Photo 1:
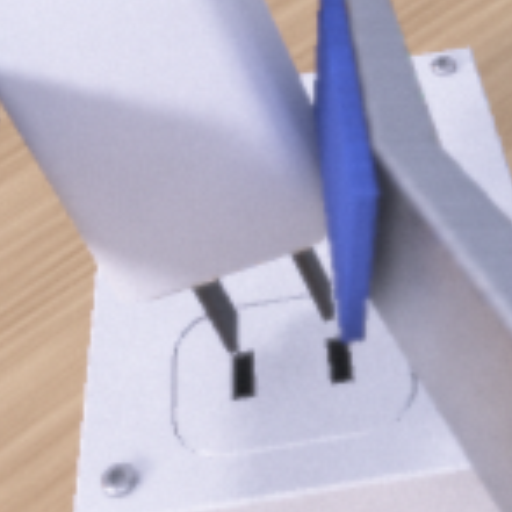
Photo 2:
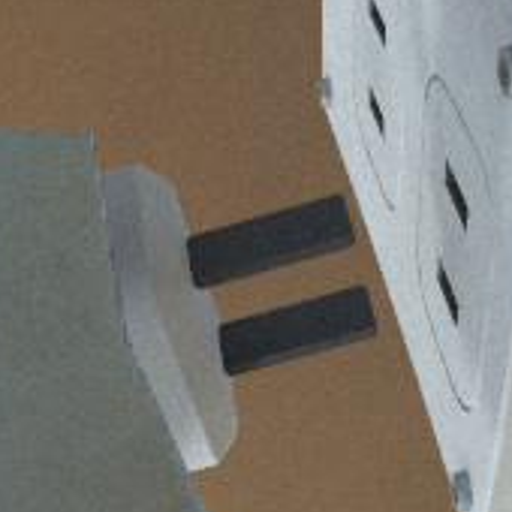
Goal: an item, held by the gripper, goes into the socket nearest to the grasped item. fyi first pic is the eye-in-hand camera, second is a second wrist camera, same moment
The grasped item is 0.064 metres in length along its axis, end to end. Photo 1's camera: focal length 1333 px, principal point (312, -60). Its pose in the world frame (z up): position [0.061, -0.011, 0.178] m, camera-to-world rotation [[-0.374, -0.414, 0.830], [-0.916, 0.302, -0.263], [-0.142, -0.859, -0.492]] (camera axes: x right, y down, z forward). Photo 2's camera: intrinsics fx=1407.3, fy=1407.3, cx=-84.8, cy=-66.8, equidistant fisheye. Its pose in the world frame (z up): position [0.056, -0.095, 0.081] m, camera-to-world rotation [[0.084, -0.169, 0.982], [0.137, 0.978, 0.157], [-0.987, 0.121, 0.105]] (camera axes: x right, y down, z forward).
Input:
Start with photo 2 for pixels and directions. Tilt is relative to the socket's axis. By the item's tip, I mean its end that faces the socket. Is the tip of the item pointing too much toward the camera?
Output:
Yes

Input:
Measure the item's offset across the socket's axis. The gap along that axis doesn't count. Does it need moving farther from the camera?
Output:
Yes.

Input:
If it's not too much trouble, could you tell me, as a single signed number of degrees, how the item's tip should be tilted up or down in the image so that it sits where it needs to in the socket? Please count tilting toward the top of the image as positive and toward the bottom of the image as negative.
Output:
-8°

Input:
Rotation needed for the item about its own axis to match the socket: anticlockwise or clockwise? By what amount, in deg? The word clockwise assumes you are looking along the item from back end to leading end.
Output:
0°
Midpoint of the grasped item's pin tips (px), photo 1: (281, 319)
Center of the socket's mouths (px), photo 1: (291, 367)
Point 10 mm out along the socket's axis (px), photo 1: (279, 311)
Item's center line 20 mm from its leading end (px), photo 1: (220, 204)
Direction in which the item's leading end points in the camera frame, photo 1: [0.35, 0.82, 0.46]
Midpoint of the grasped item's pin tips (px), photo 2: (361, 265)
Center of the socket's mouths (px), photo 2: (452, 245)
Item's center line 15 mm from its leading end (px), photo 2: (214, 306)
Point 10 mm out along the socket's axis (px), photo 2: (355, 259)
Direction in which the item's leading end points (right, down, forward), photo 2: [0.93, -0.29, -0.22]
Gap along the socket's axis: 9.5 mm
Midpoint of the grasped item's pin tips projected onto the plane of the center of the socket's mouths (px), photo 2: (454, 250)
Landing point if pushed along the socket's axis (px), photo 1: (292, 372)
